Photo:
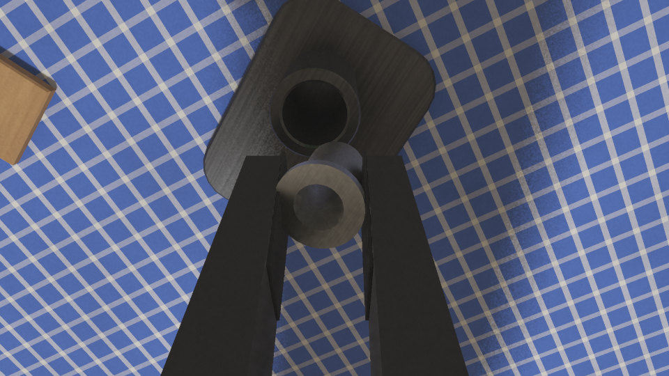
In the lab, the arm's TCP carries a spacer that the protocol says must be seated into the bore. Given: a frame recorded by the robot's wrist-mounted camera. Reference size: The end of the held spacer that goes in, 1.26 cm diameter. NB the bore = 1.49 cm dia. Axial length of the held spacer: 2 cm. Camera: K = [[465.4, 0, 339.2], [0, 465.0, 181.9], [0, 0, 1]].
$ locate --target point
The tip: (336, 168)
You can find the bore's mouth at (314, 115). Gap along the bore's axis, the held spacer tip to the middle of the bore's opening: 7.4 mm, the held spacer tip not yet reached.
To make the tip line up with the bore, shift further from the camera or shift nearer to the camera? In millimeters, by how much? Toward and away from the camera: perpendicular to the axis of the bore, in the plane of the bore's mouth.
nearer, 9.6 mm
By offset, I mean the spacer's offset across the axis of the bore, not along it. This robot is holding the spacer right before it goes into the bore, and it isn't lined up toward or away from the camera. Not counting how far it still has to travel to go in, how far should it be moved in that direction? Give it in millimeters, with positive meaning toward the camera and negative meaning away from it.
+9.6 mm
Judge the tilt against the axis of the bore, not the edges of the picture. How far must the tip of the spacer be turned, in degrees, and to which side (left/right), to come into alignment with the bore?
9 degrees, left
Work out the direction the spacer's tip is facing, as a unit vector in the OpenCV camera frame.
[0.17, -0.38, 0.91]
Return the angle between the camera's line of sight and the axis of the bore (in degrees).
15°
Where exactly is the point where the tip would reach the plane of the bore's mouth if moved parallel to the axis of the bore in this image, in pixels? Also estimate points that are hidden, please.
(337, 157)
